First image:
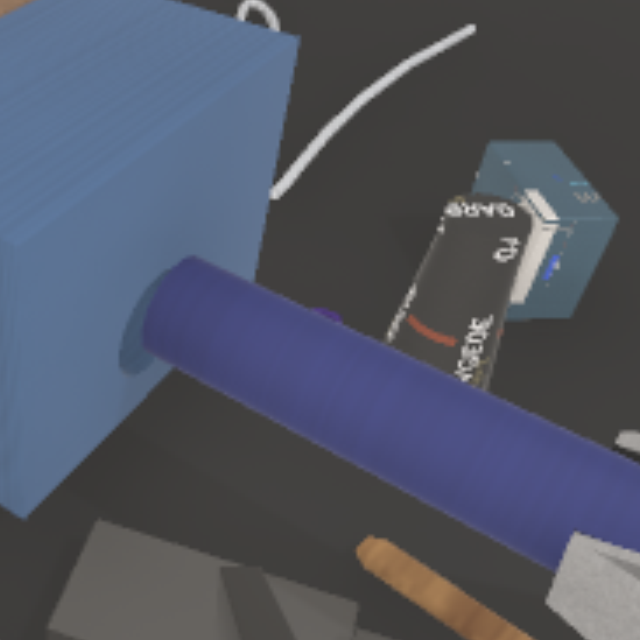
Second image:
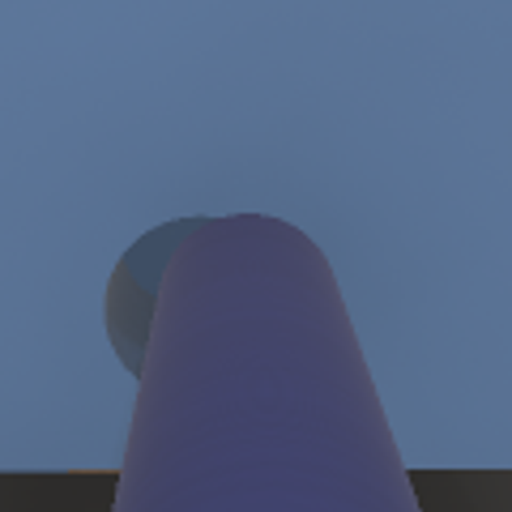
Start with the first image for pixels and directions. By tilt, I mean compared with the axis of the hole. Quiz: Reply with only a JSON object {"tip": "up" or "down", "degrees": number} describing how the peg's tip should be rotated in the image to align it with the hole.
{"tip": "down", "degrees": 2}
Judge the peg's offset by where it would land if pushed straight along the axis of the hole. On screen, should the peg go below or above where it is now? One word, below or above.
below
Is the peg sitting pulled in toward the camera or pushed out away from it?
Pushed out away from the camera, 4.1 mm.
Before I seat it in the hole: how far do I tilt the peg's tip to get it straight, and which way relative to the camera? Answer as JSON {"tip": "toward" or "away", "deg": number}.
{"tip": "toward", "deg": 2}
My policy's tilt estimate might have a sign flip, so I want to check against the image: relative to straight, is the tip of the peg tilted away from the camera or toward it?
The tip is tilted away from the camera.
